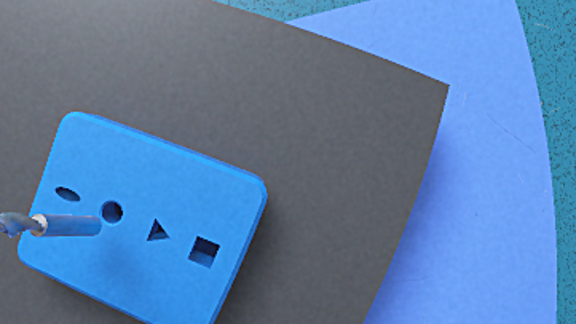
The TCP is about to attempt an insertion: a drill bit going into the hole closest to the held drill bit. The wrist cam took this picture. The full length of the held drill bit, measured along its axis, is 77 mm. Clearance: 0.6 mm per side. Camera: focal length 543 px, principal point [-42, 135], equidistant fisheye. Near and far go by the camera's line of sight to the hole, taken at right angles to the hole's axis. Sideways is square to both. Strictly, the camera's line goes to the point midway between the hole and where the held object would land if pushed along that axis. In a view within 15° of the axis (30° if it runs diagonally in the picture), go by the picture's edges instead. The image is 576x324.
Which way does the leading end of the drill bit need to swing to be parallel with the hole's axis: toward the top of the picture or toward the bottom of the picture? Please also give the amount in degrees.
up, 13°
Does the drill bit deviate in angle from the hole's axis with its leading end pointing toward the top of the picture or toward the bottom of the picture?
down
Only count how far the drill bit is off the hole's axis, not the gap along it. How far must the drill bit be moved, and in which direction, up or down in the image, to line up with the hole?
1.3 mm up
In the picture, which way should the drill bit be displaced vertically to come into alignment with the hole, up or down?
Up
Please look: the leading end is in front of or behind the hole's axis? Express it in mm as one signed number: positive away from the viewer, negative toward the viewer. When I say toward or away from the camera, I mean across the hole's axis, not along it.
+3.4
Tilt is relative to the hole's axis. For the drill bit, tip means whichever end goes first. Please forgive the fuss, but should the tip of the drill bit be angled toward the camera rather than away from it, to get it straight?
No
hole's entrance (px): [111, 213]
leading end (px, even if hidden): [94, 225]
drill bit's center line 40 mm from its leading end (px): [25, 225]
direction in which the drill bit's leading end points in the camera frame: [0.69, 0.14, 0.71]
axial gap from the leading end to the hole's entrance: 14.3 mm
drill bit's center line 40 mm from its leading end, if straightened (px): [52, 246]
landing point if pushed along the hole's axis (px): [105, 220]
